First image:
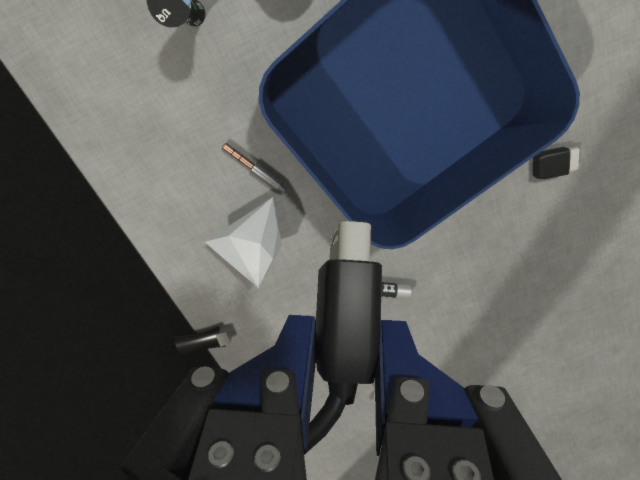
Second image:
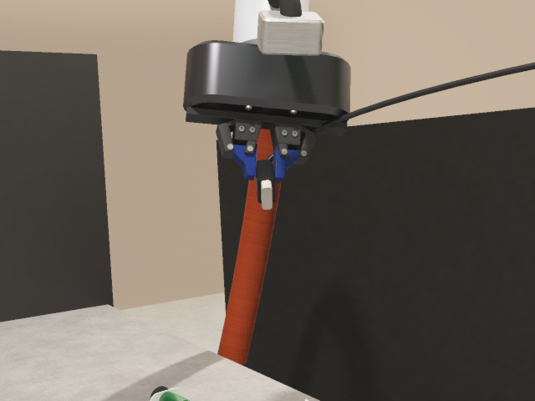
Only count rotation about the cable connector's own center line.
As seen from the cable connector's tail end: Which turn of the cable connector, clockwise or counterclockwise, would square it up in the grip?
Counterclockwise
